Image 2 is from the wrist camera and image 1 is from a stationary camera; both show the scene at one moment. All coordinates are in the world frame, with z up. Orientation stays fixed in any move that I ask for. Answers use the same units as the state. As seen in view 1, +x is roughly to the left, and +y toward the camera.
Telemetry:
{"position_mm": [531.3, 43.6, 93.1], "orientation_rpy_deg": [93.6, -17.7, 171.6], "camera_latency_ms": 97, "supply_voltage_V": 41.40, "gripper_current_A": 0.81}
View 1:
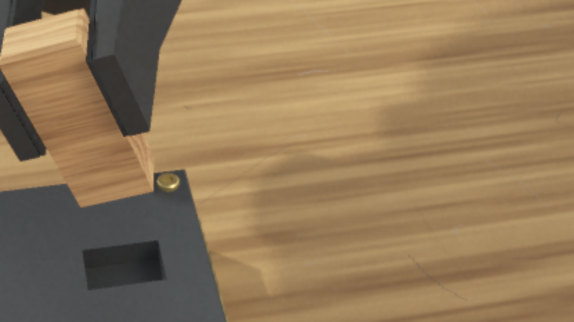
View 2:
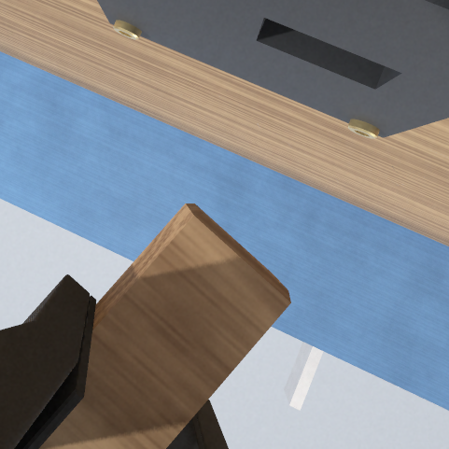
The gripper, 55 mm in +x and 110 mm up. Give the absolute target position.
[586.3, 43.6, 203.1]
